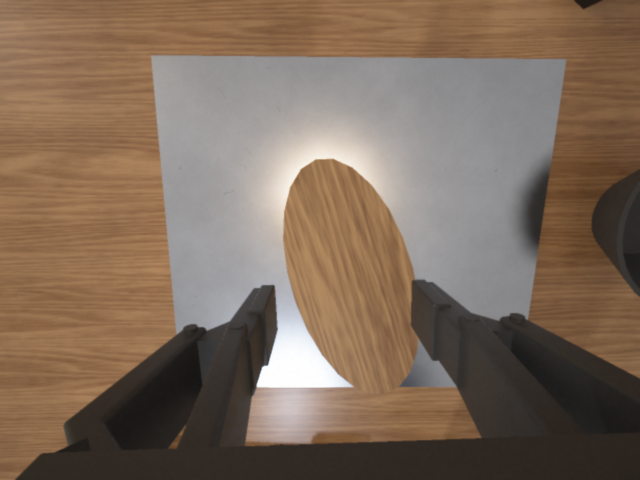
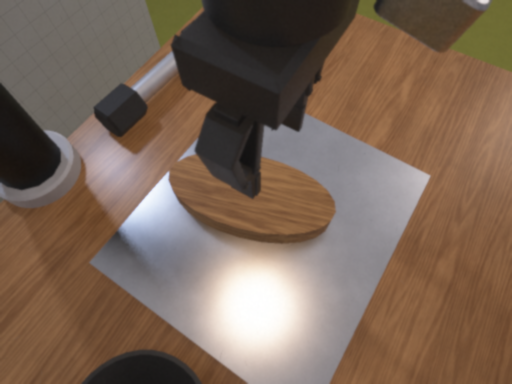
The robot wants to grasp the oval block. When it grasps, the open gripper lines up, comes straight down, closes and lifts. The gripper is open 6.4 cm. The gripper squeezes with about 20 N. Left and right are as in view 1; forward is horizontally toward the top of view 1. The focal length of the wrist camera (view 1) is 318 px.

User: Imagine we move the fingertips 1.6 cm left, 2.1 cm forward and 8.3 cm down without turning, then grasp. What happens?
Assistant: A finger hits the oval block on the way in.
